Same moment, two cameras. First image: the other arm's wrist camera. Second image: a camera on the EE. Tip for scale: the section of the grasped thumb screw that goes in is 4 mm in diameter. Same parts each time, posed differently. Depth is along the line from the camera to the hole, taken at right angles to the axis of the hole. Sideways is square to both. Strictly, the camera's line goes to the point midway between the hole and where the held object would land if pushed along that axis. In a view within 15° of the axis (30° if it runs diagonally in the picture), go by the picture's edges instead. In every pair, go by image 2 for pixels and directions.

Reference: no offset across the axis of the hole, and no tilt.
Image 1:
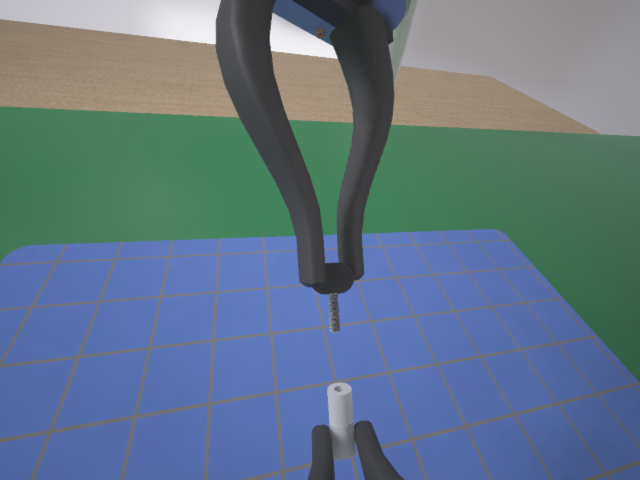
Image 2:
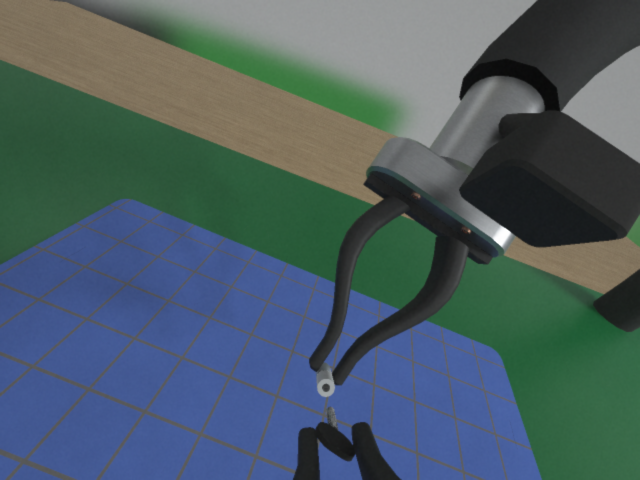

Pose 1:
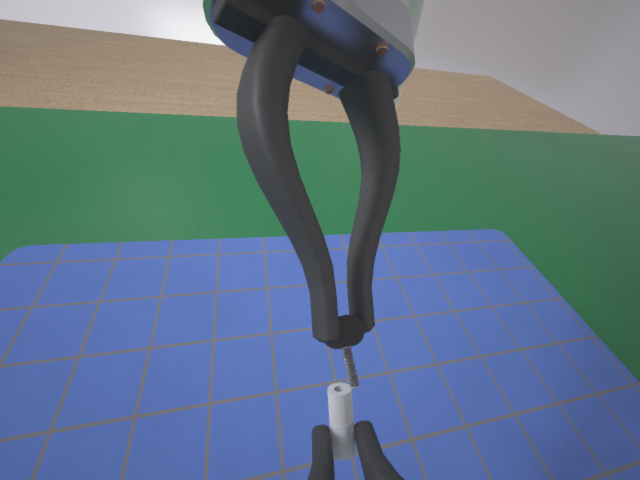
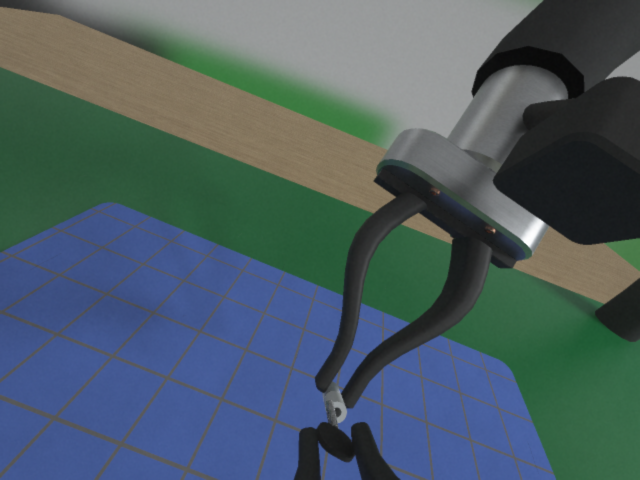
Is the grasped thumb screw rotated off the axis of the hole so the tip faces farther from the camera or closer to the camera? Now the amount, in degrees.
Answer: Closer, 13°
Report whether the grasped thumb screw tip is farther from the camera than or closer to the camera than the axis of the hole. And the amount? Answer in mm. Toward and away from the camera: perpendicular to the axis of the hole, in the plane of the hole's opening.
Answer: Closer, 5.6 mm
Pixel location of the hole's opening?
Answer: (336, 412)
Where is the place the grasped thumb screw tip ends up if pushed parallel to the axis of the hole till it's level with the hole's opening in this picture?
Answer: (329, 401)

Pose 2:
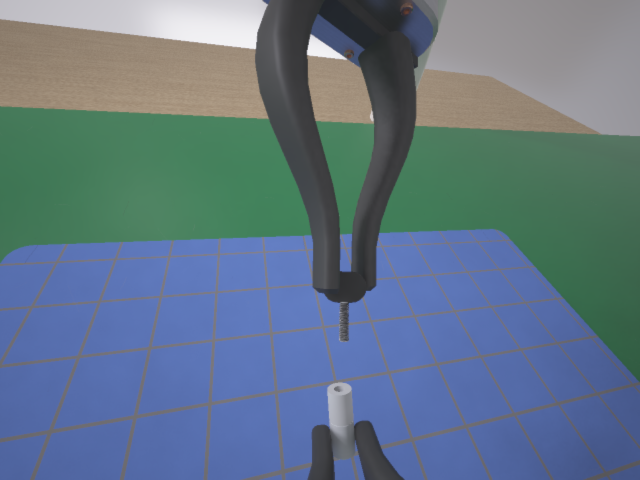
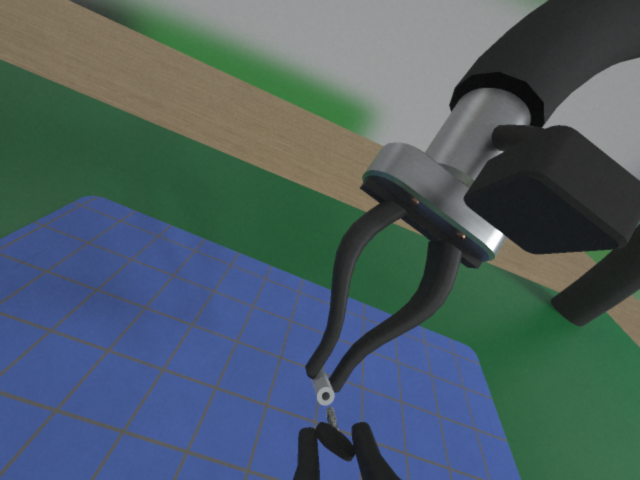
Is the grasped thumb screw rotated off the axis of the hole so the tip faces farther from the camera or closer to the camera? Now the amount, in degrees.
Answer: Farther, 2°
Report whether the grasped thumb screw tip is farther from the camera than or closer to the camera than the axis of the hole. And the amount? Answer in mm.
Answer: Closer, 3.1 mm
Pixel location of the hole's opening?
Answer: (325, 396)
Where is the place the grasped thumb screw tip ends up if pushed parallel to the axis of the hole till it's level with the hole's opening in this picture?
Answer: (322, 391)
